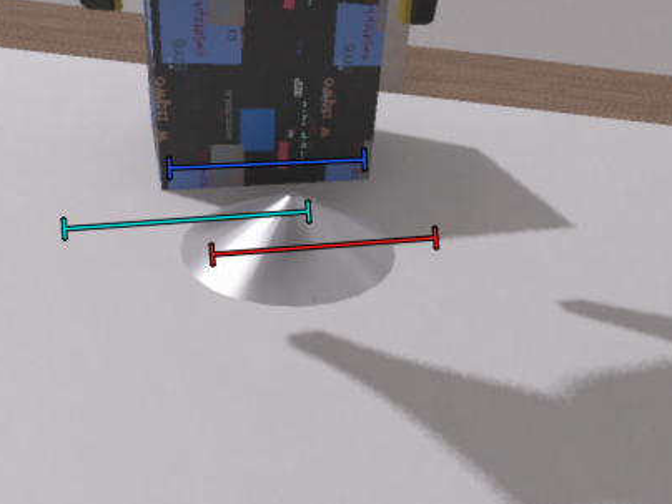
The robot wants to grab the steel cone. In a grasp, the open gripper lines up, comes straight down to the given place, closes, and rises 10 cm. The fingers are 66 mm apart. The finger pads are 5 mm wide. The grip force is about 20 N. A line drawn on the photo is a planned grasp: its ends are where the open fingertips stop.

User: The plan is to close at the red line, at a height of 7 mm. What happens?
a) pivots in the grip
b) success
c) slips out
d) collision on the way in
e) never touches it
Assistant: c
